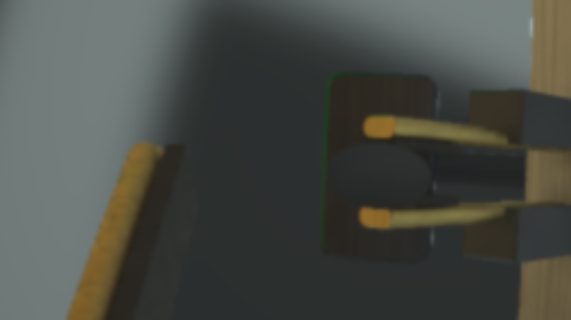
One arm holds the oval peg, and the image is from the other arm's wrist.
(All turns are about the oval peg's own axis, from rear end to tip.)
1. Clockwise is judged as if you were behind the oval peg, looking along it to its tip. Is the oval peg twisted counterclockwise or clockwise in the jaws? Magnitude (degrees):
0°
